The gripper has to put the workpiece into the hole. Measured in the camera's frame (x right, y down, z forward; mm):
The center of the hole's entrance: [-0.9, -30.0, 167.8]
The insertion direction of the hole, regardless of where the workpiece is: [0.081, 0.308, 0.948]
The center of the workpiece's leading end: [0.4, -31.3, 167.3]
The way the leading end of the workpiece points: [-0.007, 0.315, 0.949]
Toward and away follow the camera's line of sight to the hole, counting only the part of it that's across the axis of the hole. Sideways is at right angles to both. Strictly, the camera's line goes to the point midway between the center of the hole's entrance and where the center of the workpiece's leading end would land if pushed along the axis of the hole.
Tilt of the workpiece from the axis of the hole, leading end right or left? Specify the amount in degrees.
left, 5 deg

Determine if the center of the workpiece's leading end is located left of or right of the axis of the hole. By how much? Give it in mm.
right, 1.5 mm

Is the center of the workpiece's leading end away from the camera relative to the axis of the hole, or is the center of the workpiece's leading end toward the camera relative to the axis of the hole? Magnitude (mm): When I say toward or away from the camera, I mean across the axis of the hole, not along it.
away, 0.8 mm
